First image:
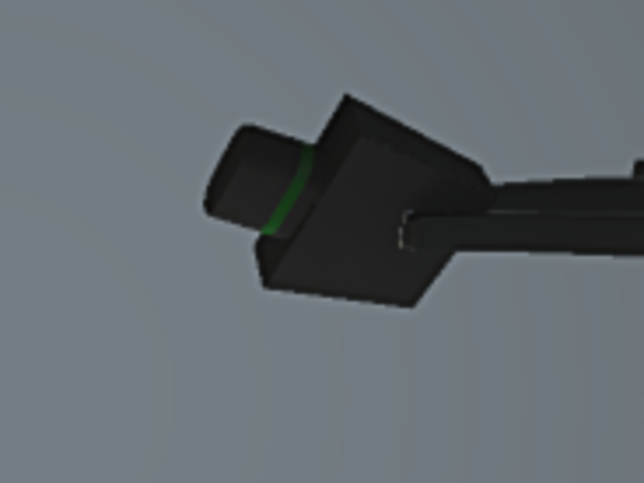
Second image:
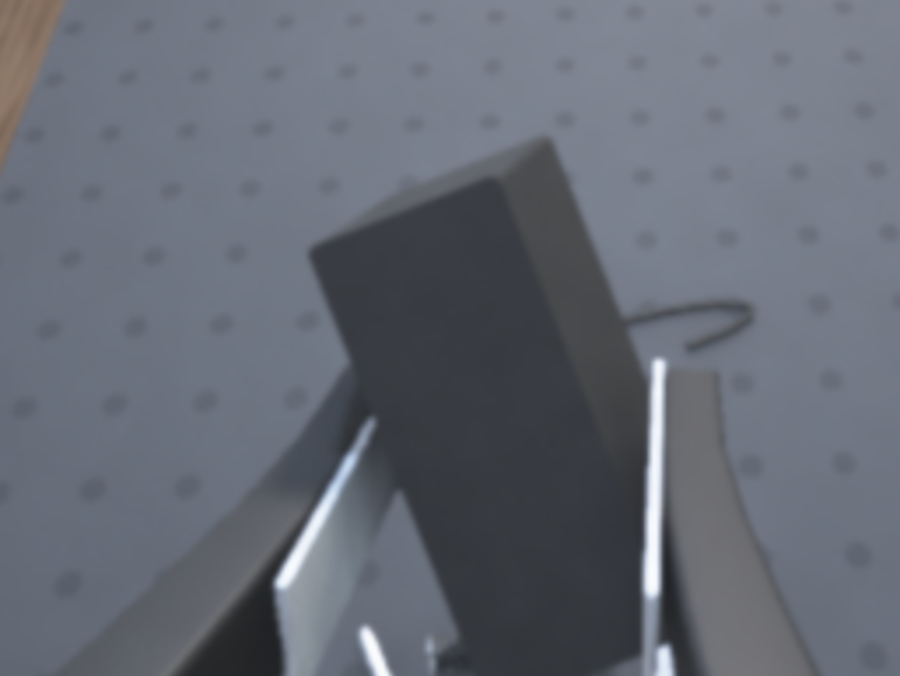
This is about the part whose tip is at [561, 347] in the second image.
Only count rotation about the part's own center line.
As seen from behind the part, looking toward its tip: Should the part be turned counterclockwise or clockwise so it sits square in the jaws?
clockwise
